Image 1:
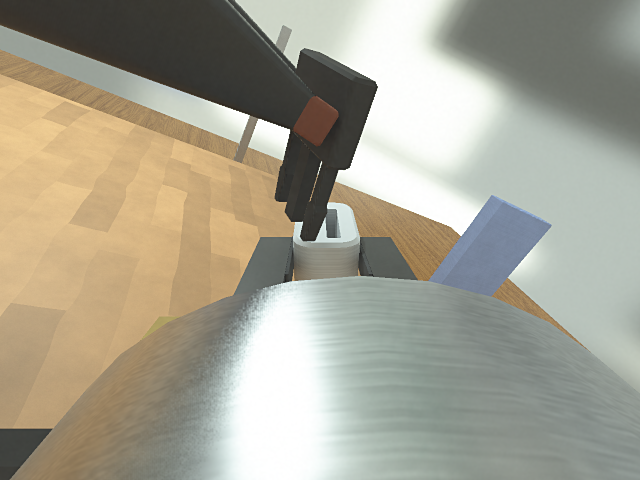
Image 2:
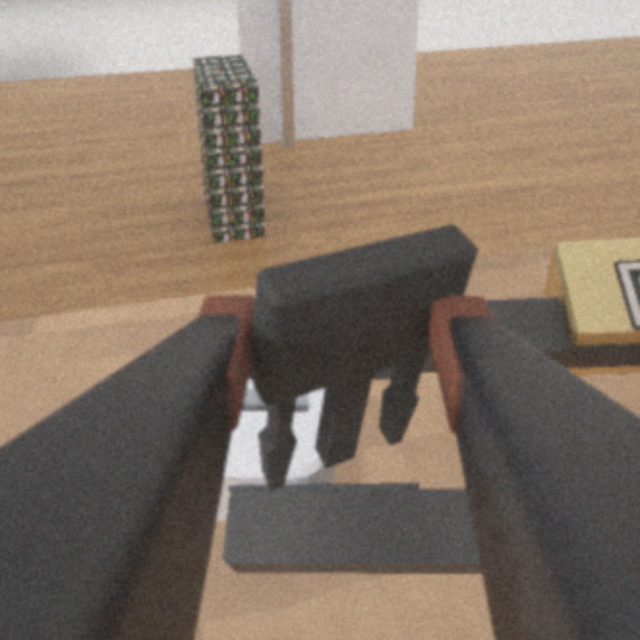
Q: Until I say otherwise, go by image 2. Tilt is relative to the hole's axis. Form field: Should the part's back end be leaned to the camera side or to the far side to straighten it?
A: The back end should be leaned 13.6° to the camera side.
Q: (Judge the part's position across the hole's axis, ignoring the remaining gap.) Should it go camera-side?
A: No.
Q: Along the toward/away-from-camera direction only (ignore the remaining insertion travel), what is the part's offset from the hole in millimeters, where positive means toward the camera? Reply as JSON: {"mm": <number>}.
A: {"mm": 19.1}
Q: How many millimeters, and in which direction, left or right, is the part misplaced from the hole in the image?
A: 16.9 mm, right
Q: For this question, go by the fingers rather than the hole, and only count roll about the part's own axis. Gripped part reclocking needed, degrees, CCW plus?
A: -27.2°
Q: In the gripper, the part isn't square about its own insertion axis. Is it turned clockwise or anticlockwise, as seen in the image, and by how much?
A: anticlockwise, 27.2°
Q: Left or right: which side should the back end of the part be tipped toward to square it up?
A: Left
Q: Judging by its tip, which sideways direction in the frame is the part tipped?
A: Left
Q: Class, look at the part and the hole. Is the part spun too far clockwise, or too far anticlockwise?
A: anticlockwise
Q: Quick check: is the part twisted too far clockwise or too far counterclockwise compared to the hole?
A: counterclockwise
